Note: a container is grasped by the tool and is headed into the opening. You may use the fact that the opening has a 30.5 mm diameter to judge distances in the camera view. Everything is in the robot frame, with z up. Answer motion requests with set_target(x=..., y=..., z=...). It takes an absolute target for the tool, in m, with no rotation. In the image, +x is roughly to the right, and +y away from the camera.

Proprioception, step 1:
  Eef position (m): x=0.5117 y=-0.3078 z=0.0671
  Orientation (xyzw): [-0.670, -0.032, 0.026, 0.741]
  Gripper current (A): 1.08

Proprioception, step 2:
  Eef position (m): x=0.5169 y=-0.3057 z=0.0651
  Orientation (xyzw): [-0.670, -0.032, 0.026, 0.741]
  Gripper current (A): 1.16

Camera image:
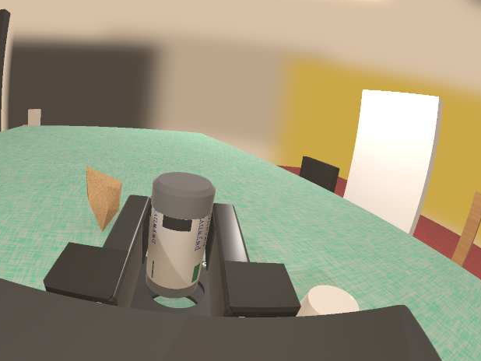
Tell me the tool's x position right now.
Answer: 0.5169 m
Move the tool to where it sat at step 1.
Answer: set_target(x=0.5117, y=-0.3078, z=0.0671)
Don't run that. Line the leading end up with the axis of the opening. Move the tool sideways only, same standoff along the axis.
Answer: set_target(x=0.5198, y=-0.3053, z=0.0651)
